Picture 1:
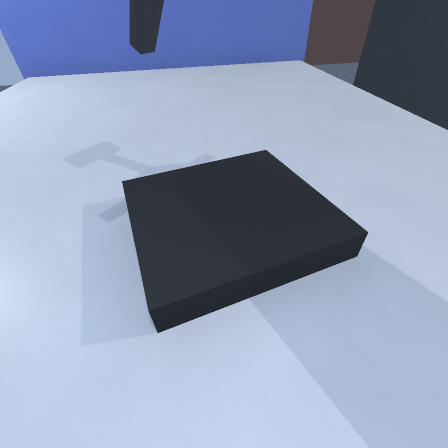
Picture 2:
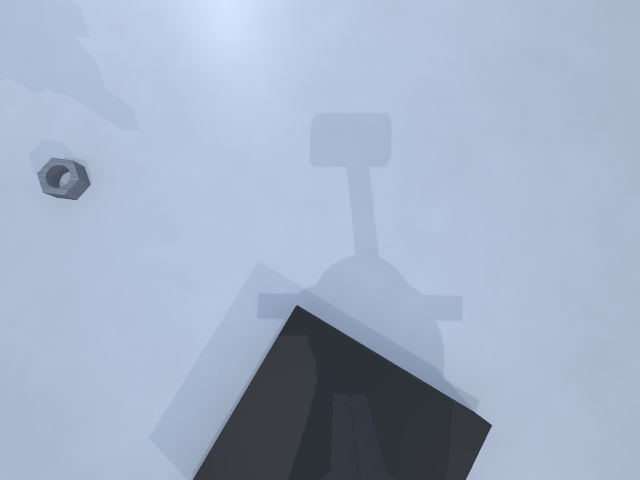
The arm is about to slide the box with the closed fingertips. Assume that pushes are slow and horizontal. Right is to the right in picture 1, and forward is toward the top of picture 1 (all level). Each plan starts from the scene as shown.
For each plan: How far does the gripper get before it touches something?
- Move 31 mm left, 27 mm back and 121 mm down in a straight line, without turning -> About 98 mm
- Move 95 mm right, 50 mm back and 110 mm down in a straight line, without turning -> About 128 mm
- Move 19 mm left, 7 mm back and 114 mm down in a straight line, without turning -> About 93 mm
